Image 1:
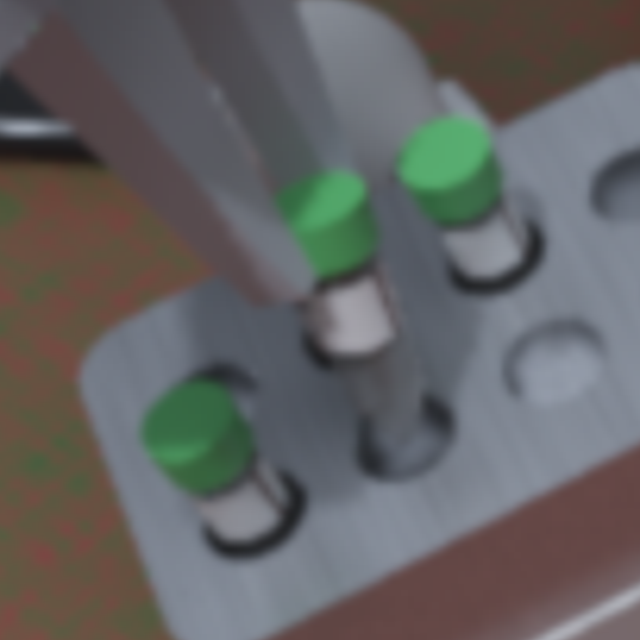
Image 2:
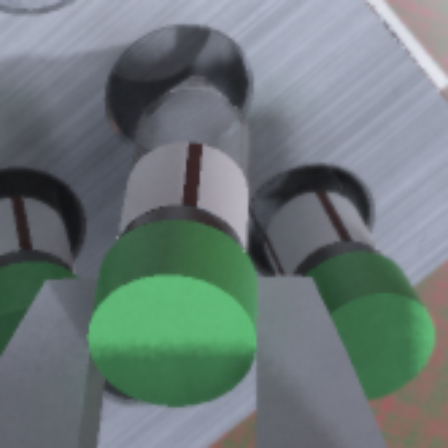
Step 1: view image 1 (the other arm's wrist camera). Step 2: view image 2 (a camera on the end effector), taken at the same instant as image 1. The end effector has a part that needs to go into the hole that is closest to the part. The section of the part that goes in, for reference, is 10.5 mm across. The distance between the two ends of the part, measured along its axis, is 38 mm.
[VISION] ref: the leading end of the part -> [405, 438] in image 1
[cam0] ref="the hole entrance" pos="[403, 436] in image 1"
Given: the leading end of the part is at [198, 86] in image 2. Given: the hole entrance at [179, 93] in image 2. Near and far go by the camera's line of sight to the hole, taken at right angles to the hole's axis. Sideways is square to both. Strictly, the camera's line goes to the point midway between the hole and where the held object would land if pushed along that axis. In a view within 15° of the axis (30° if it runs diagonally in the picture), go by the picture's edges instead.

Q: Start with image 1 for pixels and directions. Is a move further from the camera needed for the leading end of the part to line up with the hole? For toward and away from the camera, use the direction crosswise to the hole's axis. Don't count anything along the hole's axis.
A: yes
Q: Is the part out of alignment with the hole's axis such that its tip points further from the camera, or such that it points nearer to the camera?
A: nearer
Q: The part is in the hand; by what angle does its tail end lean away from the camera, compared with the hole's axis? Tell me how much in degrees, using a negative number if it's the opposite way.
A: +13
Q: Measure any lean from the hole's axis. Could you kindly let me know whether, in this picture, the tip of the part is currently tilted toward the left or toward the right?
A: The tip is tilted toward the left.
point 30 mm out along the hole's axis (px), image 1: [318, 296]
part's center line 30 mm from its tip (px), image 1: [335, 253]
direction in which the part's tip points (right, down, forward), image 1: [0.19, 0.75, 0.64]
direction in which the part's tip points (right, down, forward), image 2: [0.04, -0.49, 0.87]
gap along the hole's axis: 1.8 mm
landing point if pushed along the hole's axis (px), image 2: [194, 78]
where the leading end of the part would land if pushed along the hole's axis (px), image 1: [410, 446]
